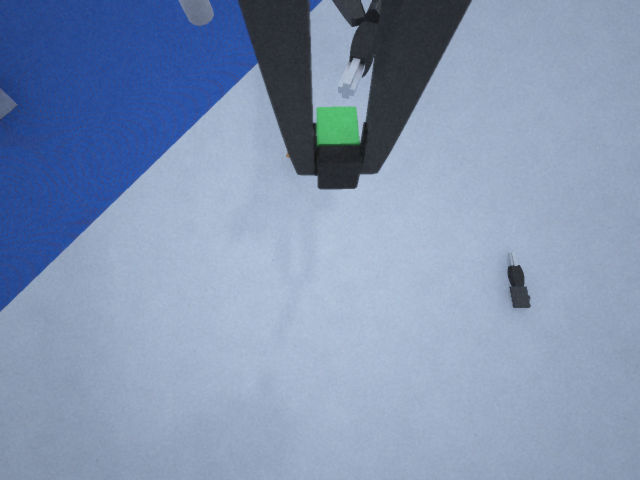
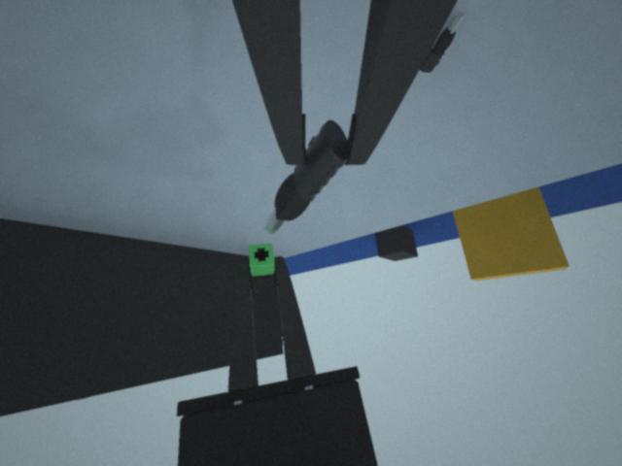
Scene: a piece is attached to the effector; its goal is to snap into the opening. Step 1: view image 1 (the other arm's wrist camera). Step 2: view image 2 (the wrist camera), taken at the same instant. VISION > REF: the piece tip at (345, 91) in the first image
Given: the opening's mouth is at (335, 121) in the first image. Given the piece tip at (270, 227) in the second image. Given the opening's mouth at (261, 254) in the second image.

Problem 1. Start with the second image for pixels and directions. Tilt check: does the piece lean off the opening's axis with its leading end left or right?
left

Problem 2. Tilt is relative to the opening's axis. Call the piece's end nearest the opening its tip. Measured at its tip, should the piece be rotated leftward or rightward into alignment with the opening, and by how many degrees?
Rightward, 19.9°

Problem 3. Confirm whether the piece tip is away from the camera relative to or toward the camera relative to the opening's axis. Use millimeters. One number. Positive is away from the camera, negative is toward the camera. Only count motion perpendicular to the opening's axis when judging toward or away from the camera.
6

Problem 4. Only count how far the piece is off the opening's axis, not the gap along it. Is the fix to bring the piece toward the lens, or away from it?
Toward the lens, 6 mm.

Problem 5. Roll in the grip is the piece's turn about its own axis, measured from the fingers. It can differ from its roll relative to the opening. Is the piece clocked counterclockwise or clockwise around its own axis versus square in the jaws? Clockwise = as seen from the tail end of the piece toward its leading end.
counterclockwise
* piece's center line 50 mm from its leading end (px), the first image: (375, 22)
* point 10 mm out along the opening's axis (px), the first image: (334, 102)
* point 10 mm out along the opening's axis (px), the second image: (261, 247)
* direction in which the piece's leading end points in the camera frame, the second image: [-0.47, 0.44, 0.77]
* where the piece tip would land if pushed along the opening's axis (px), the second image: (270, 245)
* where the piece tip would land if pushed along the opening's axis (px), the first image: (349, 132)
